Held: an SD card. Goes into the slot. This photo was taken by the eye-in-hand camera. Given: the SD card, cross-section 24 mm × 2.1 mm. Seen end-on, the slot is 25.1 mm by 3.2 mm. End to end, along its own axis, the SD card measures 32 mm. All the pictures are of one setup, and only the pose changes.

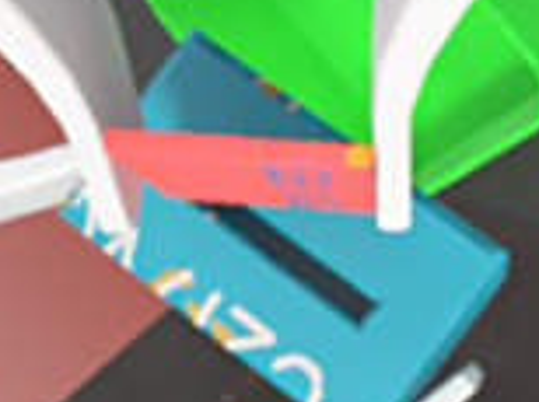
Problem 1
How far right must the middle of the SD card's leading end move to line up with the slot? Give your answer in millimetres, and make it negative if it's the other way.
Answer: 0.2

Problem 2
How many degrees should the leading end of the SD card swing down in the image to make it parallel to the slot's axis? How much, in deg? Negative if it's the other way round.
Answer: 0

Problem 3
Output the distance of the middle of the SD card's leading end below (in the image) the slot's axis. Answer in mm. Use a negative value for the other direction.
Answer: -5.6

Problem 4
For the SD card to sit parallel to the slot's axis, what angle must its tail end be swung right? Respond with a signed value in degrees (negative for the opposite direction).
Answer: -4

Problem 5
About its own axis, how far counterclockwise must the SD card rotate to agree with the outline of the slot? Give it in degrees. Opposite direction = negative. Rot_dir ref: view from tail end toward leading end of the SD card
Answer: -32

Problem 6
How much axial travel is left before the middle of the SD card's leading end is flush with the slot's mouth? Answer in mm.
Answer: Hard to tell when looking along the axis: roughly 0 to 5 mm. A side view would help.

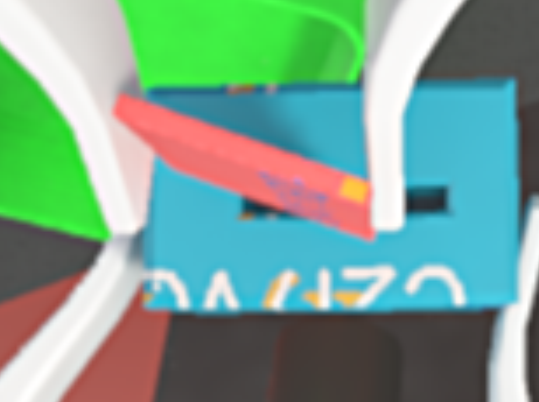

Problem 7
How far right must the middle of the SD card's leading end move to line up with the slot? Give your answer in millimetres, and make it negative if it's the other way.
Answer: 7.3

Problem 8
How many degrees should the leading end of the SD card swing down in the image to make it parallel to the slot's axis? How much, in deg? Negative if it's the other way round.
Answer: -2

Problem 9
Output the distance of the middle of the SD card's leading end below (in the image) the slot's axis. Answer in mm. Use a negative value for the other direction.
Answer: 0.6

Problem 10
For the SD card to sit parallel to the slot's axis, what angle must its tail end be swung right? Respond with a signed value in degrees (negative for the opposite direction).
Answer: -1

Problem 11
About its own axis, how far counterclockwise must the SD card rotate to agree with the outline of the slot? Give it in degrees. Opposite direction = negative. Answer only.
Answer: 21

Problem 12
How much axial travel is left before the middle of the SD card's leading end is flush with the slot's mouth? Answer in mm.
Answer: Hard to tell when looking along the axis: roughly 0 to 14 mm. A side view would help.

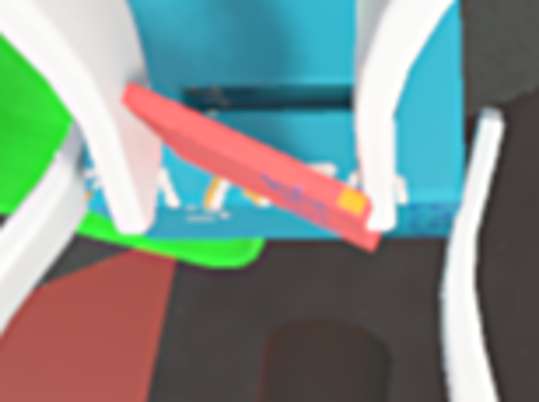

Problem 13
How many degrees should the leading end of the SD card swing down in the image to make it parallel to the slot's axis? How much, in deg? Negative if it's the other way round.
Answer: 0

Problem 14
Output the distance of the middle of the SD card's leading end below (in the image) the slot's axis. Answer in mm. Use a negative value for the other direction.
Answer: 12.8

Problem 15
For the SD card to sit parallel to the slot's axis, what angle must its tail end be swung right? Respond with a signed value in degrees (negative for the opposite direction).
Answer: 0

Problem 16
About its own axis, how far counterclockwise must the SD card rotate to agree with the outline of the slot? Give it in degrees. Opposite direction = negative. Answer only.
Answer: 26

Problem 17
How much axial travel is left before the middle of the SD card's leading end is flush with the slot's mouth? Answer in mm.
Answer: Hard to tell when looking along the axis: roughly 0 to 10 mm. A side view would help.

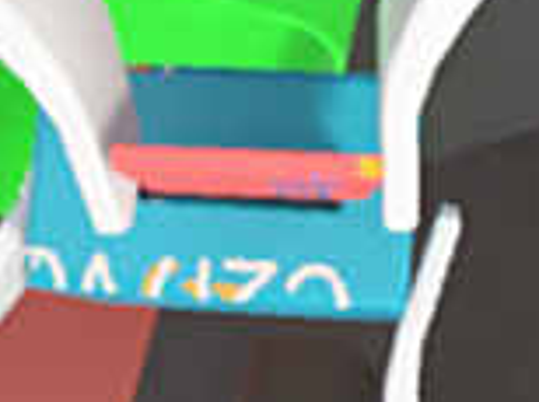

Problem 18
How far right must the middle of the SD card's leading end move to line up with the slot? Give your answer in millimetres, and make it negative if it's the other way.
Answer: -3.6

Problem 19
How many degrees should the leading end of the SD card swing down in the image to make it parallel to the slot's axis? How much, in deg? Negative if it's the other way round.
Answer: 4

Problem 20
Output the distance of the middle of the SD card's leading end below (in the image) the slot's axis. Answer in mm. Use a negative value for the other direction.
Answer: 0.1

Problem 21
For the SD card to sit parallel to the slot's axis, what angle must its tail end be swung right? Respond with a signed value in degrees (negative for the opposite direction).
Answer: -5

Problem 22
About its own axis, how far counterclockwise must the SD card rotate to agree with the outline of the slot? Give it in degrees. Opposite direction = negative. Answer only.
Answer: -1

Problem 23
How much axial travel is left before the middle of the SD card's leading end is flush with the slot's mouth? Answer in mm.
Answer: Hard to tell when looking along the axis: roughly 0 to 7 mm. A side view would help.

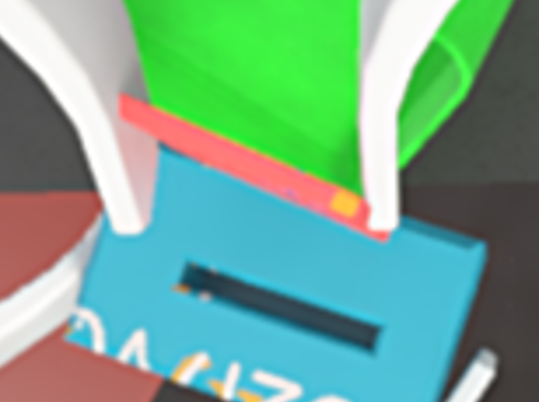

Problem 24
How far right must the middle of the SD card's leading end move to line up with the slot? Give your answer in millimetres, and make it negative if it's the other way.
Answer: -3.1

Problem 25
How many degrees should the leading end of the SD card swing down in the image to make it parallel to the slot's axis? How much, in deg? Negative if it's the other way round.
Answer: 0

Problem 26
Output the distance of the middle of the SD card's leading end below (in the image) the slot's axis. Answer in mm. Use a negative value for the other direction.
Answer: -12.8

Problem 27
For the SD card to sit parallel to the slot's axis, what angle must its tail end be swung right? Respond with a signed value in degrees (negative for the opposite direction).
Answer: 0

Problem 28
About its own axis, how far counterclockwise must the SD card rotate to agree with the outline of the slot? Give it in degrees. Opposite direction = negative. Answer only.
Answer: 6

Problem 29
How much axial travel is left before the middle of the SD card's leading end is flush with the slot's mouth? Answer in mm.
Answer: Hard to tell when looking along the axis: roughly 0 to 13 mm. A side view would help.

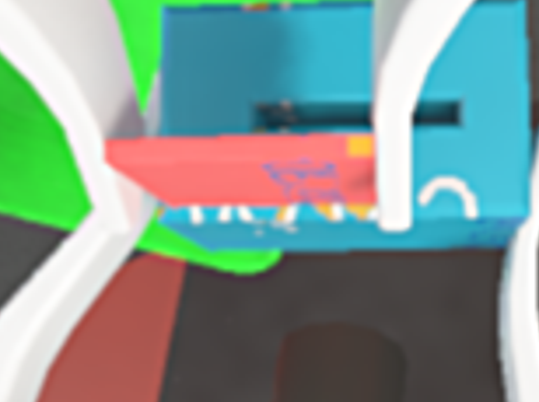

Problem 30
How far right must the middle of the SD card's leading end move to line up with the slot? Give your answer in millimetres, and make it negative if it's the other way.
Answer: 8.7

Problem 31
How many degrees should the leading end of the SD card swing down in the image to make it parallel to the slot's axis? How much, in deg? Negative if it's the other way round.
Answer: 0

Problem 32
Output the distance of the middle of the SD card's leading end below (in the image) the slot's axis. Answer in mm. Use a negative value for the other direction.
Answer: 11.5

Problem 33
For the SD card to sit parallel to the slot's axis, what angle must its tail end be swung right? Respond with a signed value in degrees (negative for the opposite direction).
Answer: 0

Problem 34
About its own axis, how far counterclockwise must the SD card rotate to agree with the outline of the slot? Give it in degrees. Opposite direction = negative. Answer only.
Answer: 0

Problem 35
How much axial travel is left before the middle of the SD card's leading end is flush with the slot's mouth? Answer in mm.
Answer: Hard to tell when looking along the axis: roughly 0 to 14 mm. A side view would help.

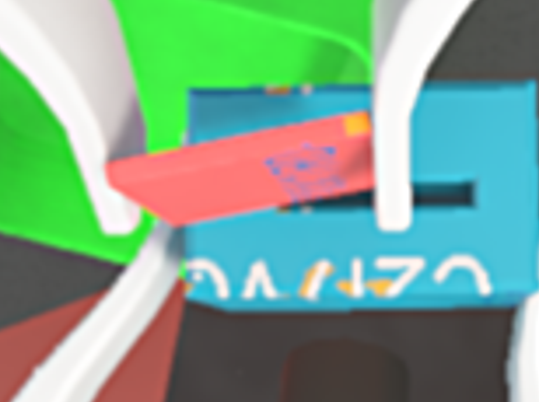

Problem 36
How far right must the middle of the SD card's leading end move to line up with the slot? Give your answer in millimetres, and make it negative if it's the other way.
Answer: 10.7

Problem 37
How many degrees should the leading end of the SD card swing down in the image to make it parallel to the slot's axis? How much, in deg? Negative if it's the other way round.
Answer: 0

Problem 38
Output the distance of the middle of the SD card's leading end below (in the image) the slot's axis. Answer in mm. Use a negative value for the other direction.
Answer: 2.7

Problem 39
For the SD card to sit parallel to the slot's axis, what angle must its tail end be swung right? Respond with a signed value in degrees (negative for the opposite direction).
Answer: 0

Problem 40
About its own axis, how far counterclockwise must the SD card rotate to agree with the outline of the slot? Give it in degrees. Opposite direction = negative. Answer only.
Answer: -10

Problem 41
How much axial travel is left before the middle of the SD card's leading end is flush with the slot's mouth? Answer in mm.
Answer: Hard to tell when looking along the axis: roughly 6 to 23 mm. A side view would help.

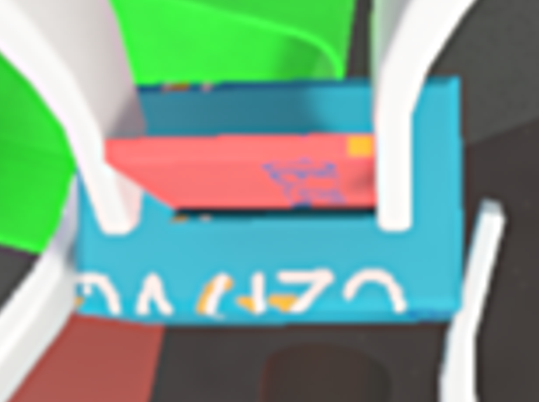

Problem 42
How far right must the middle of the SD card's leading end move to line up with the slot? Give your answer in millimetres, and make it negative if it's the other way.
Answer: 0.0

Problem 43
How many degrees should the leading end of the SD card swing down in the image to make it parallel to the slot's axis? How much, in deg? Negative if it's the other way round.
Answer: 0

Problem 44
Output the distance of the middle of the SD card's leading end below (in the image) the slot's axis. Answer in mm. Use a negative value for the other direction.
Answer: 0.0

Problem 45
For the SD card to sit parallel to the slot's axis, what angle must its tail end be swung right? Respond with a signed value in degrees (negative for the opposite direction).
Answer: 0

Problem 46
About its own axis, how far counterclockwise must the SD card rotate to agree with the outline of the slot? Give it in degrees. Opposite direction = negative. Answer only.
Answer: 0

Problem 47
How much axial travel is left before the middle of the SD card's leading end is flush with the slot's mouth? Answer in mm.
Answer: Hard to tell when looking along the axis: roughly 0 to 8 mm. A side view would help.
